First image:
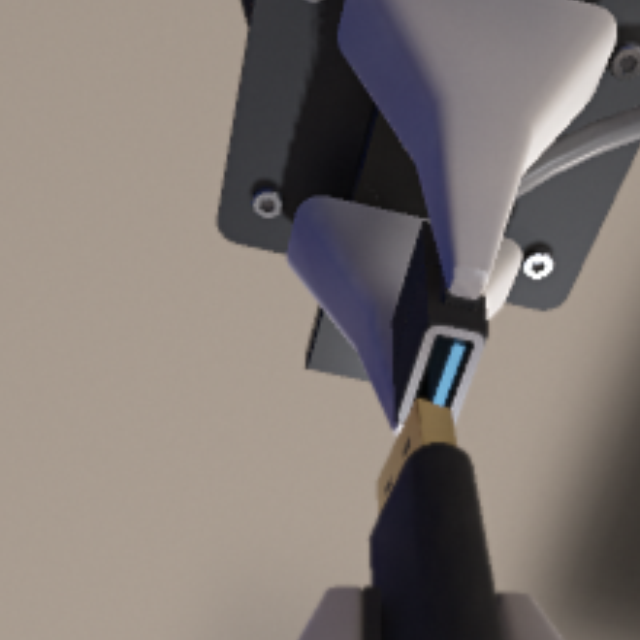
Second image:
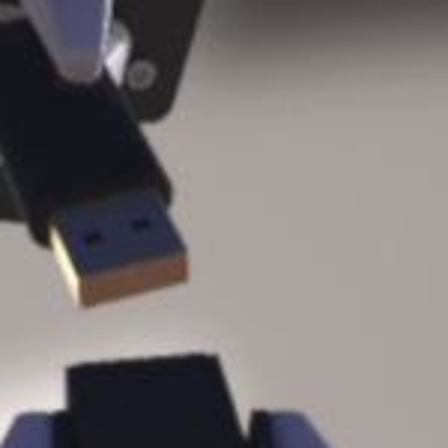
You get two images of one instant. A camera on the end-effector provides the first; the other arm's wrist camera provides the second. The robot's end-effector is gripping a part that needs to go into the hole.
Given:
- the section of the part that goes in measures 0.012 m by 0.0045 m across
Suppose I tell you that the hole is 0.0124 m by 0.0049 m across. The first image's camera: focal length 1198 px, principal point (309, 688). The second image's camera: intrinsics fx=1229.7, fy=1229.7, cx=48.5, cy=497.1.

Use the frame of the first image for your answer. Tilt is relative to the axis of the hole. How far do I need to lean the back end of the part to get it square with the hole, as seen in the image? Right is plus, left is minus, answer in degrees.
-2.2°
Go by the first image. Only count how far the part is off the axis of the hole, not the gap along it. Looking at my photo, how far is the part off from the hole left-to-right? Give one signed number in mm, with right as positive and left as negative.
-3.6 mm
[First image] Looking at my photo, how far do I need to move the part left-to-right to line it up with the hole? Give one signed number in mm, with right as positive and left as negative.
+3.6 mm
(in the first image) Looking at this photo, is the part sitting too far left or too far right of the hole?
It's sitting too far left.
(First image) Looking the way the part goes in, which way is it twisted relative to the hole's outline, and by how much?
Clockwise, 7.5°
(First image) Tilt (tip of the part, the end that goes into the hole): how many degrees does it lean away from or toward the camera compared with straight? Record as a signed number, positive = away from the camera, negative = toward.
6.4°
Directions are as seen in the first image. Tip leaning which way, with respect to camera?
Away from the camera.
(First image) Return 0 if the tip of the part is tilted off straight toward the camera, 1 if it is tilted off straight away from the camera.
1
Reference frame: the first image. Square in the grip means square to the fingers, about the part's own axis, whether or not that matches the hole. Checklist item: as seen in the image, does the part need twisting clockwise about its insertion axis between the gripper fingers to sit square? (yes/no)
No
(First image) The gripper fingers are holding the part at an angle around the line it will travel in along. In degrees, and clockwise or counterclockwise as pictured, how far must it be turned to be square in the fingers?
18.7 degrees, counterclockwise
